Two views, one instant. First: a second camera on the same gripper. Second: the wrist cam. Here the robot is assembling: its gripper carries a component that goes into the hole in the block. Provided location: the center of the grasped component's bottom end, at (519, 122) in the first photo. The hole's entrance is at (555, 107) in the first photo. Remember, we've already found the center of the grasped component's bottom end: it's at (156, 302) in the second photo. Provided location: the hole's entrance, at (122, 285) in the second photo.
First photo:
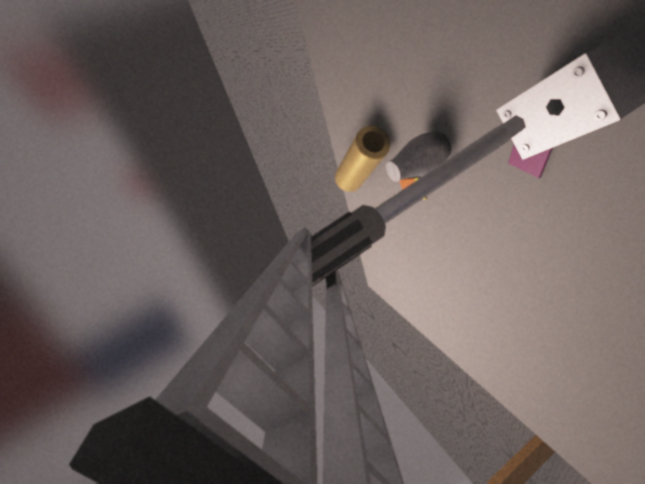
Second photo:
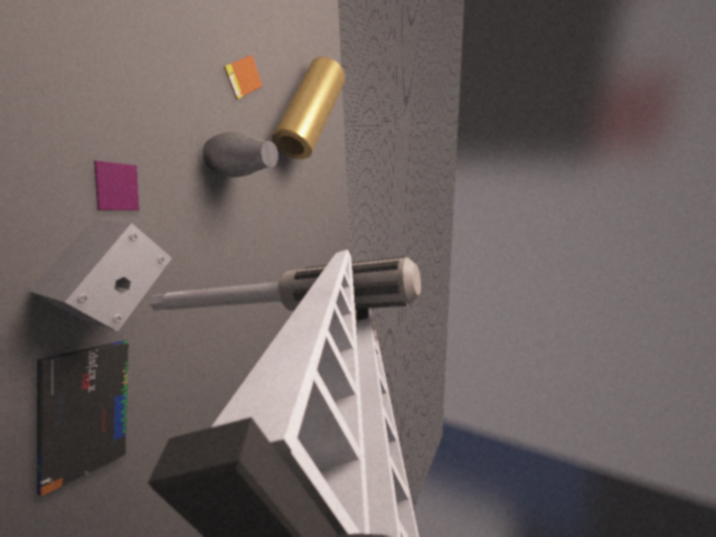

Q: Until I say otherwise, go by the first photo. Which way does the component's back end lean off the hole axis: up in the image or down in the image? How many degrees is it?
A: down, 3°
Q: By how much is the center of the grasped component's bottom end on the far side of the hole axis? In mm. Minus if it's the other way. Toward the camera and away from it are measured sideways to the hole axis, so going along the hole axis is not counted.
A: -4.4
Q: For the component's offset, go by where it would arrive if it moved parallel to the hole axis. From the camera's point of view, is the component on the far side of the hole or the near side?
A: The near side
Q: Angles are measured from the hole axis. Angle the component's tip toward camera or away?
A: away
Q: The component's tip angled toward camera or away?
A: toward
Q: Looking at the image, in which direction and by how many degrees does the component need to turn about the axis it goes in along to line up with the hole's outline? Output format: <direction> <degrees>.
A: counterclockwise 19
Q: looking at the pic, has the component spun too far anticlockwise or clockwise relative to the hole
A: clockwise
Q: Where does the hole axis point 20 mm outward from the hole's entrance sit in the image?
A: (528, 122)
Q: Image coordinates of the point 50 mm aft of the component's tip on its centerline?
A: (433, 180)
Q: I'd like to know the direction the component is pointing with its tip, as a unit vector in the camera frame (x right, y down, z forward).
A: [0.83, -0.55, 0.04]
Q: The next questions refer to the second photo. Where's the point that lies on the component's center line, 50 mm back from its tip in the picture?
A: (230, 296)
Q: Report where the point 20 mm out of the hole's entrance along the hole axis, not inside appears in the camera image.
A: (145, 290)
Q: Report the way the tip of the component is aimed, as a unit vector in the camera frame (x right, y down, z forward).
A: [-0.92, 0.10, 0.37]
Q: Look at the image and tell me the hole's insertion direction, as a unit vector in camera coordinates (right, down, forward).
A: [-0.89, -0.12, 0.44]
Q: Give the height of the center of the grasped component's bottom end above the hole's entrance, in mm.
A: 30.4 mm
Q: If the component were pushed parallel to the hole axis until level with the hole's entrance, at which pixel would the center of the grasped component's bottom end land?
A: (121, 293)
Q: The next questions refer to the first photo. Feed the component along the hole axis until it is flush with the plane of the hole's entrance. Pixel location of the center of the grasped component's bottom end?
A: (560, 98)
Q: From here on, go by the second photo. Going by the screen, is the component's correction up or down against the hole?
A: The correction is up on the screen.
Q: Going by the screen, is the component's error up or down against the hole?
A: The error is down on the screen.
